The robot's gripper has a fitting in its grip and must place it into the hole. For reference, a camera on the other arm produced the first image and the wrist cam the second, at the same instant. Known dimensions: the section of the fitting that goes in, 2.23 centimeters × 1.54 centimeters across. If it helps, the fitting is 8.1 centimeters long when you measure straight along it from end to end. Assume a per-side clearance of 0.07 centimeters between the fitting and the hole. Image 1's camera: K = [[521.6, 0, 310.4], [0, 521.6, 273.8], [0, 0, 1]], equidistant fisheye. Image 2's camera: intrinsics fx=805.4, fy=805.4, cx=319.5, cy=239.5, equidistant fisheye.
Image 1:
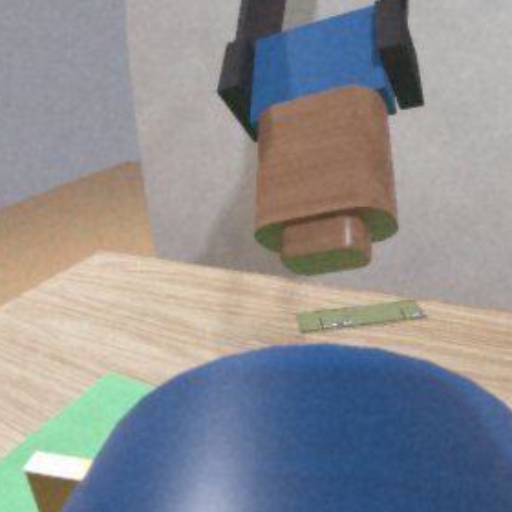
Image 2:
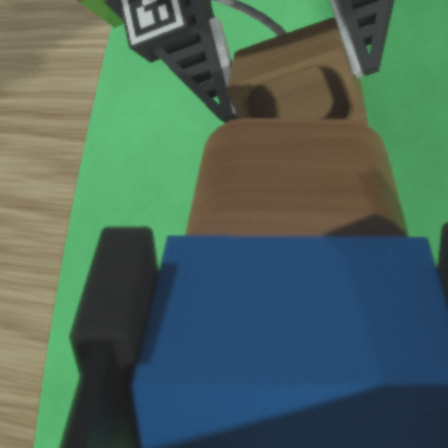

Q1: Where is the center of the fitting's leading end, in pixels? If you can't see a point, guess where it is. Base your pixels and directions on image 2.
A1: (294, 151)
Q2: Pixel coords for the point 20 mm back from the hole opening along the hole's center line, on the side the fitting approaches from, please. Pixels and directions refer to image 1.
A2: (326, 291)
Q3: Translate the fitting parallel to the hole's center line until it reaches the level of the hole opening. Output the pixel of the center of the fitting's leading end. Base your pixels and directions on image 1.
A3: (324, 366)
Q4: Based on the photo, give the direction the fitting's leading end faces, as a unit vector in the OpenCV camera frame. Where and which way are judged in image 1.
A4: [0.01, 0.94, -0.35]
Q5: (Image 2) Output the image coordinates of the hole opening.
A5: (298, 107)
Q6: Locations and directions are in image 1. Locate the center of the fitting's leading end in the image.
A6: (326, 262)
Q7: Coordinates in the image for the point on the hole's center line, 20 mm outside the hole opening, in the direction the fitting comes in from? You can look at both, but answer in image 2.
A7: (298, 146)
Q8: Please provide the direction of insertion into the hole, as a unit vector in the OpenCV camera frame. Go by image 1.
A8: [-0.03, 0.92, -0.40]
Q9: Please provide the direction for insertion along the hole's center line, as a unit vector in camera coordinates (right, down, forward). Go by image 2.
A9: [-0.02, -0.57, 0.82]
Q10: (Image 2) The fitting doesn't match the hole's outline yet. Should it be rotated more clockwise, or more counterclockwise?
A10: It should be rotated more counterclockwise.
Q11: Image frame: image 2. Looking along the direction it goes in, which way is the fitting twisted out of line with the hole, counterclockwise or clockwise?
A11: It's twisted 21° clockwise out of line.
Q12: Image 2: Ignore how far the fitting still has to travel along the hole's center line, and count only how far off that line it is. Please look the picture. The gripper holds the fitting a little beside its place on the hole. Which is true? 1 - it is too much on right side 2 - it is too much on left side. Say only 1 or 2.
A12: 2
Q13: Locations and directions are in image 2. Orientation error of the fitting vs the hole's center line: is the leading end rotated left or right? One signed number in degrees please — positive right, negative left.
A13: -1
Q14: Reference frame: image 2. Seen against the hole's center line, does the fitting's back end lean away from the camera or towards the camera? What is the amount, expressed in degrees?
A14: Towards, 3°
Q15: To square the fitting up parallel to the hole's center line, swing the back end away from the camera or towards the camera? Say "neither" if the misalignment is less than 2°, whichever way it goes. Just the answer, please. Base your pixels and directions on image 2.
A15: Away
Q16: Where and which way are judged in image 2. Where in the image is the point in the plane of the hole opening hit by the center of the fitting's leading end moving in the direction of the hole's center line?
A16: (295, 99)
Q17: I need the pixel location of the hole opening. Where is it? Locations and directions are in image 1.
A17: (324, 368)
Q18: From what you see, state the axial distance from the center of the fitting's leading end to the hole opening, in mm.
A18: 27 mm
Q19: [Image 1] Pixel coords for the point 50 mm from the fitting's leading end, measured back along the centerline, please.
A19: (322, 106)
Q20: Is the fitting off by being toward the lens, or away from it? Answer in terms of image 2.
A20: Toward the lens, 2 mm.
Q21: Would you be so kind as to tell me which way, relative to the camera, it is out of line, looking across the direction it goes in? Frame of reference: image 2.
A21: Toward the camera
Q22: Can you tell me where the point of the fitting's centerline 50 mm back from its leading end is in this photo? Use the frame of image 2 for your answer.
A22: (297, 284)
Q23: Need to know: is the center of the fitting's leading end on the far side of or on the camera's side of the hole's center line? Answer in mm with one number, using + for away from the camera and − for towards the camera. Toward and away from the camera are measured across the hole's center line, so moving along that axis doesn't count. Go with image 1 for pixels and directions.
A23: -2
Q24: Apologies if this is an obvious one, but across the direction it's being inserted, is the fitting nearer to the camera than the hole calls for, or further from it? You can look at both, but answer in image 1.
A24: nearer
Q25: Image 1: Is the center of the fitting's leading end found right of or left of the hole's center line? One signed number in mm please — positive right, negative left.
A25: 0
